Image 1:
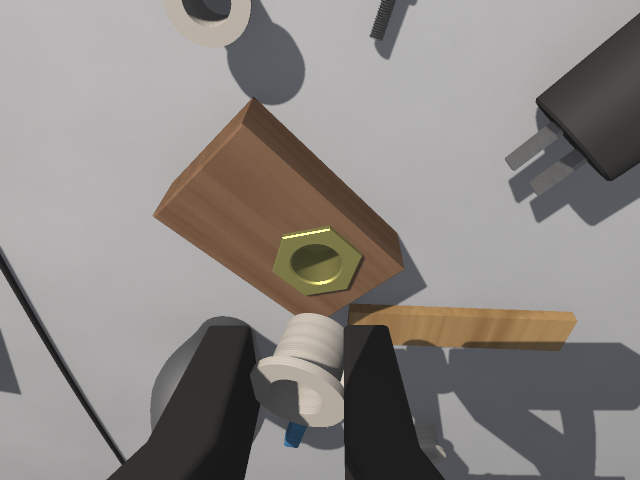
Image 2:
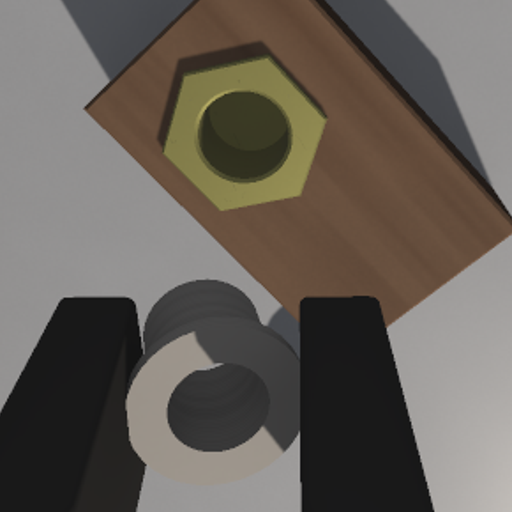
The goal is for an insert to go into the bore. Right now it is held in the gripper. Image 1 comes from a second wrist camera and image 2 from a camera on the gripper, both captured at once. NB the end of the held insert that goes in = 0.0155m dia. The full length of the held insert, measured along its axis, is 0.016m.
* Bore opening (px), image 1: x=316, y=265
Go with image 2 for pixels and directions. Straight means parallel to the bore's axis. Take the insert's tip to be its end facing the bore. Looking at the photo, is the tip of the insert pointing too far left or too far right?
It's pointing too far left.
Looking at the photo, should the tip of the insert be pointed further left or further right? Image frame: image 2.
It should be pointed further right.
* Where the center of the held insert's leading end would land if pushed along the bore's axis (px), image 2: x=231, y=210
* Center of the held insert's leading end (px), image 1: x=318, y=336
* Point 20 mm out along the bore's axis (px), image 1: x=313, y=310
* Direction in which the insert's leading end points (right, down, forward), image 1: [0.28, -0.60, 0.75]
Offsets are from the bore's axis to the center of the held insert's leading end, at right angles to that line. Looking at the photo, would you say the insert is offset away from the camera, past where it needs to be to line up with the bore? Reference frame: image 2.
Yes
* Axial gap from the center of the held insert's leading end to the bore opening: 4.12 cm
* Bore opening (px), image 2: x=242, y=136
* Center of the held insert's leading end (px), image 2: x=202, y=332
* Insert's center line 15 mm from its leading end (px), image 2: x=217, y=402
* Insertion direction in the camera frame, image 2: [0.07, -0.31, 0.95]
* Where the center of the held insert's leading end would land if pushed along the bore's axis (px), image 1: x=322, y=230
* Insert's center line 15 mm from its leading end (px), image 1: x=297, y=393
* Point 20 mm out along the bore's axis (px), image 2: x=232, y=175
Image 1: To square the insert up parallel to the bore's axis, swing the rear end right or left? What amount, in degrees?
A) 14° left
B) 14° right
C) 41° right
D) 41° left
B
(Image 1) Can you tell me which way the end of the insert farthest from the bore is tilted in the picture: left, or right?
Left
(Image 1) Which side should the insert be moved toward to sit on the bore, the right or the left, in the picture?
left
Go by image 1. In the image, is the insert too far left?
No
